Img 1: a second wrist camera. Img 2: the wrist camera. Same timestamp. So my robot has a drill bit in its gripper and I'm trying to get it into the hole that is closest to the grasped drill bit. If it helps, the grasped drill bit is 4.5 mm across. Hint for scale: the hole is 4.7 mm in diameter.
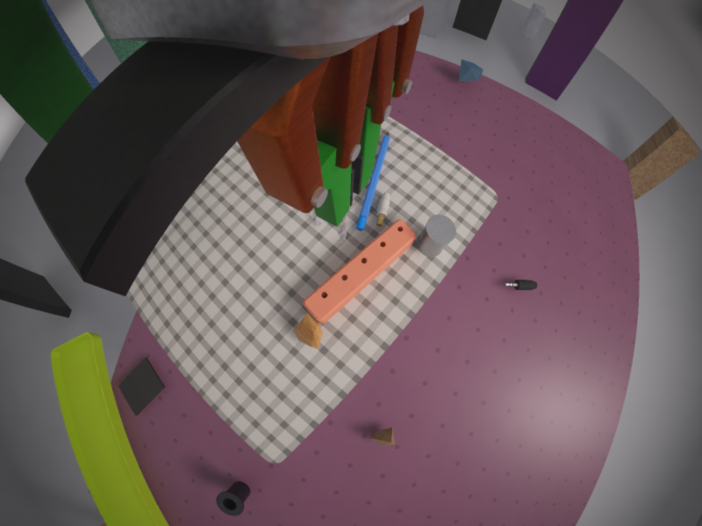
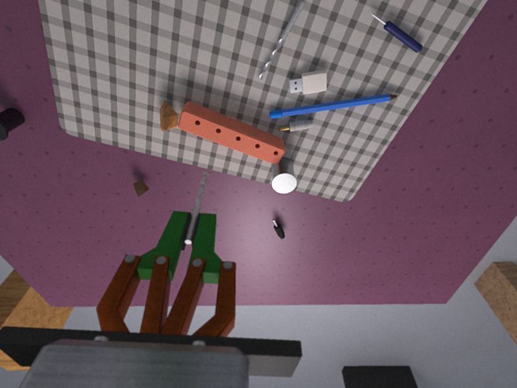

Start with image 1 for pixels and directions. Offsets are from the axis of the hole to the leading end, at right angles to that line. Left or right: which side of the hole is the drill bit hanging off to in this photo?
left
